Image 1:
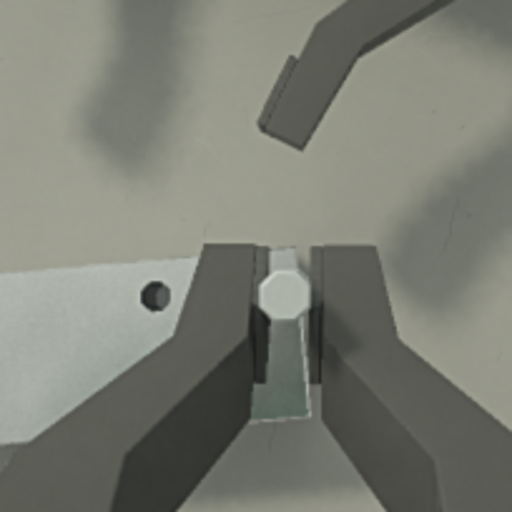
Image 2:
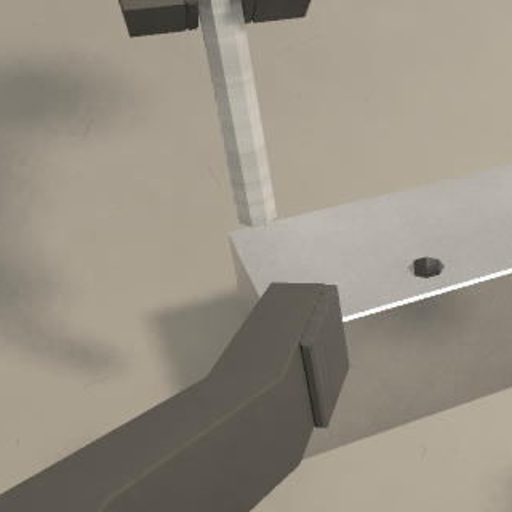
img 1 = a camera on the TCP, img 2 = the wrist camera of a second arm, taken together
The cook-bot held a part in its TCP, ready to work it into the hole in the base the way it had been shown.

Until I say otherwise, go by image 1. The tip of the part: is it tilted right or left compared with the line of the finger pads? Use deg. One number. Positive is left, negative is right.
0

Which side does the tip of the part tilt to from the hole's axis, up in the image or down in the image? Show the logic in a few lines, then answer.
Tip at (292, 284)
50 mm back along its center line: (288, 291)
If it were straight, that would be at (286, 274)
The difference has a component of 16.6 px down in the image
At about 6.47 px/mm, that's 16.6 / 6.47 = 2.6 mm
Its back end leans asin(2.6 / 50) = 3° that way, so its tip points up in the image
Answer: up

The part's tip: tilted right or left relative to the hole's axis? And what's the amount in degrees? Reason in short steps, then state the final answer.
Tip at (292, 284)
50 mm back along its center line: (288, 291)
If it were straight, that would be at (286, 274)
The difference has a component of 1.9 px right
At about 6.46 px/mm, that's 1.9 / 6.46 = 0.3 mm
Its back end leans asin(0.3 / 50) = 0° that way
Answer: 0°

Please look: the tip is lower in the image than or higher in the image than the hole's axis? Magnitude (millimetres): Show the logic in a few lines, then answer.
Tip at (292, 284), hole at (155, 296)
Gap along the axis ≈ 21.0 mm
Pushed straight in, it lands at (294, 286)
Its miss has a component of 9.6 px up in the image
Scale that way ≈ 4.41 px/mm
Offset = 9.6 / 4.41 = 2.2 mm
Answer: higher, 2.2 mm
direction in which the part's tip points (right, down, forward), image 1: [0.02, 0.05, 1.00]
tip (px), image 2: (257, 218)
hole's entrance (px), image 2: (426, 267)
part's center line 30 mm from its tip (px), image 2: (229, 62)
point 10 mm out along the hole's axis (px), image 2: (424, 227)
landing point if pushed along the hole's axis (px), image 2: (272, 308)
